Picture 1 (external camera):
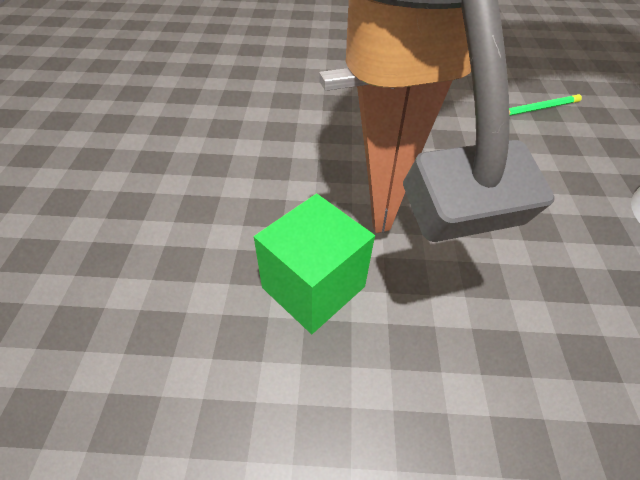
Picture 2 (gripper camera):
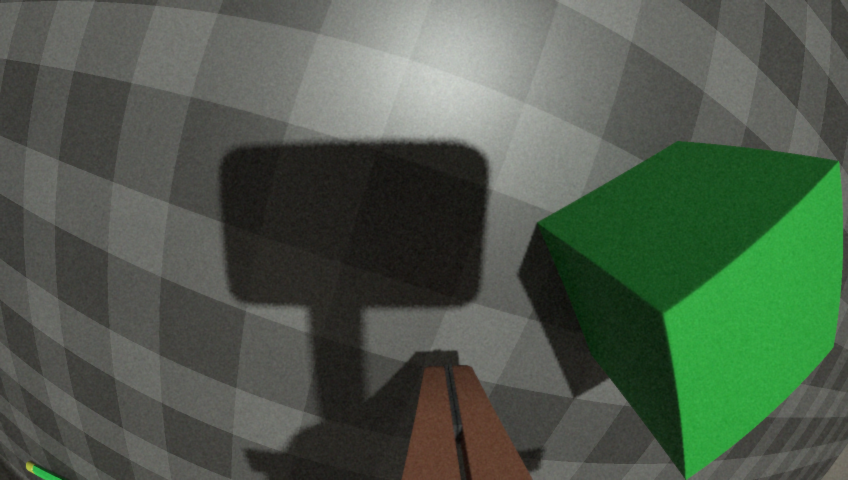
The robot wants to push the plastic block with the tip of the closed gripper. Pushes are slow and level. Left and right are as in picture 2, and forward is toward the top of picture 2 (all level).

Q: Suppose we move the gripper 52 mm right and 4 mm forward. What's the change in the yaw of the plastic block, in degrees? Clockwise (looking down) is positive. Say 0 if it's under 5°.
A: -24

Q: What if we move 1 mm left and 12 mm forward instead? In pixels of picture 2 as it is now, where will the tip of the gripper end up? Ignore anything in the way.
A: [446, 334]
